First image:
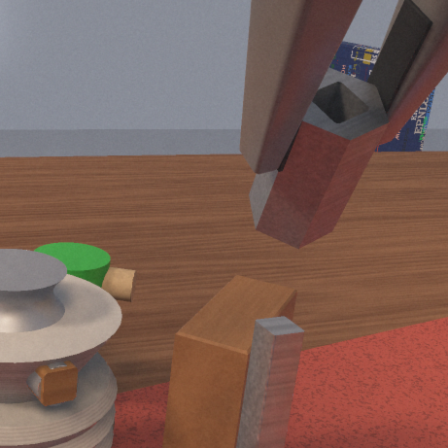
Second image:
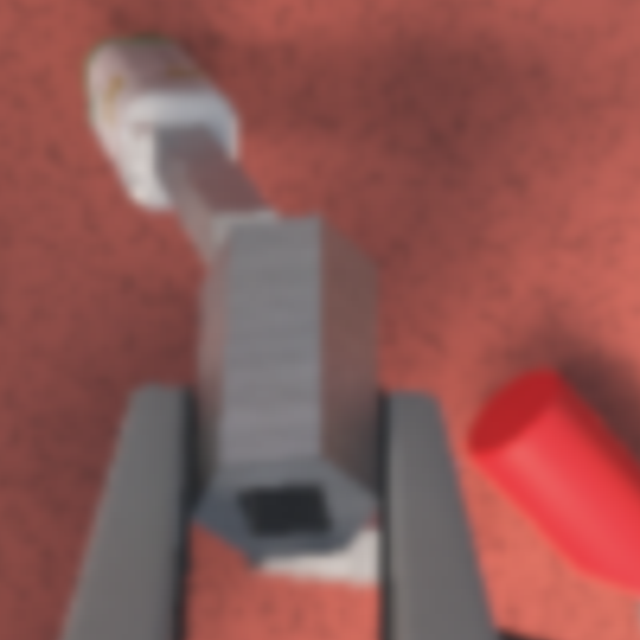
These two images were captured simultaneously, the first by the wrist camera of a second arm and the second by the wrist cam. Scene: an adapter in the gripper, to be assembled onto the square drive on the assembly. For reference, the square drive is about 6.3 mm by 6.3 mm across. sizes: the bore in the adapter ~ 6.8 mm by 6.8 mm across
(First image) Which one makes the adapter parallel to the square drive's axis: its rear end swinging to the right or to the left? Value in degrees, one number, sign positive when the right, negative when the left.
-10
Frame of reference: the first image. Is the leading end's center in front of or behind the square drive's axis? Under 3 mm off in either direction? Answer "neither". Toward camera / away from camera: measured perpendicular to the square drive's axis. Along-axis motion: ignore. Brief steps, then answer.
The first image: leading end at [289, 214], square drive at [279, 325]
The second image: leading end at [289, 271], square drive at [246, 246]
Let g be the gap along the axis, d the offset away from the first image's camera, and s the offset to the right in the first image
s ≈ -1.3 mm
In the first image it looks 18.8 mm out along the axis: 0.91 g + 0.41 d = 18.8
In the second image it looks 1.8 mm across the axis (right is positive): 0.94 d + 0.34 s = 1.8
Solving: g = 19.6 mm, d = 2.4 mm
=> neither
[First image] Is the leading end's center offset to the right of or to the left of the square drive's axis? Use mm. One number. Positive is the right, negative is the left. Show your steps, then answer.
Leading end at [289, 214], square drive at [279, 325]
Gap along the axis ≈ 19.5 mm
Pushed straight on, it lands at [272, 318]
Its miss has a component of 7.9 px to the left
Scale that way ≈ 5.85 px/mm
Offset = 7.9 / 5.85 = 1.4 mm
=> -1.4
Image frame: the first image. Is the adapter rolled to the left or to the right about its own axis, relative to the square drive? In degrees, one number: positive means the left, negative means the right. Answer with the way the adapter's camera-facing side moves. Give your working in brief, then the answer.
Across its leading end, its midline runs from [265, 188] to [315, 241]
Matched to the square drive, that would run from [272, 185] to [307, 244]
So it's rolled about 13° to the right
=> -13
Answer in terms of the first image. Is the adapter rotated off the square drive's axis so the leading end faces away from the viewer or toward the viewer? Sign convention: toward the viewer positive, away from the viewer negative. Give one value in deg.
-32
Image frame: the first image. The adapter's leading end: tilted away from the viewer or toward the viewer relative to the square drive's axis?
away
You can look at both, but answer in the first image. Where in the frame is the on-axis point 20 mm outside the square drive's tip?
[297, 216]
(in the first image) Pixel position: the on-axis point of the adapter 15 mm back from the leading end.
[316, 152]
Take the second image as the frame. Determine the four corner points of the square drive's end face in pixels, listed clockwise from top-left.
[212, 214], [278, 211], [279, 276], [214, 280]
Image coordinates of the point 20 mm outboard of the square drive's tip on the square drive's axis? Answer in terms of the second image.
[286, 304]
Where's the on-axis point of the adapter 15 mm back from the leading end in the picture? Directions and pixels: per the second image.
[287, 407]
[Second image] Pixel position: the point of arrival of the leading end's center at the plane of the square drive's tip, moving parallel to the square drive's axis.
[250, 217]
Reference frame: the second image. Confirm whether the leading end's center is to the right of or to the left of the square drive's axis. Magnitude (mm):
0.4 mm right
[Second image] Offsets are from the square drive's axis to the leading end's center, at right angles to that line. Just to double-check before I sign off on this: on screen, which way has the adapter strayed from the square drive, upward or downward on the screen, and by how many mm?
Upward, 2.8 mm
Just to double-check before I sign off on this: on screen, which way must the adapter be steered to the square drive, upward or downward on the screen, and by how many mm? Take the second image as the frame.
Downward, 2.8 mm
